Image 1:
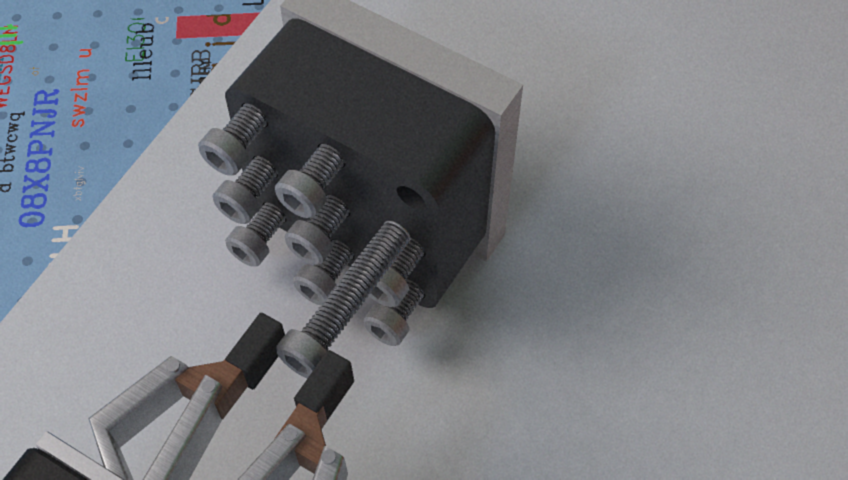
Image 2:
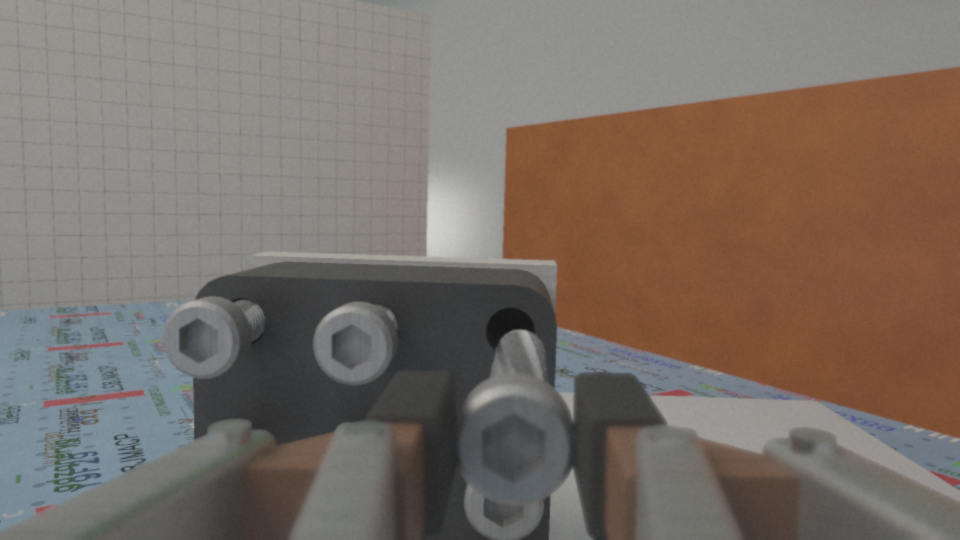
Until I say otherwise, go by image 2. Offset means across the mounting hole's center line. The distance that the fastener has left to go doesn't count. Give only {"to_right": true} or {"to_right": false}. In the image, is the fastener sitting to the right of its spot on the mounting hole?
{"to_right": true}

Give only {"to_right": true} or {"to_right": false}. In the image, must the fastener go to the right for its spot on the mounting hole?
{"to_right": false}

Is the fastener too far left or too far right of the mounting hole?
right

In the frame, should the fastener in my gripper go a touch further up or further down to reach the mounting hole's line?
up

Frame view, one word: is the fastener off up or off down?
down

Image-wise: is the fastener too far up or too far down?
Too far down
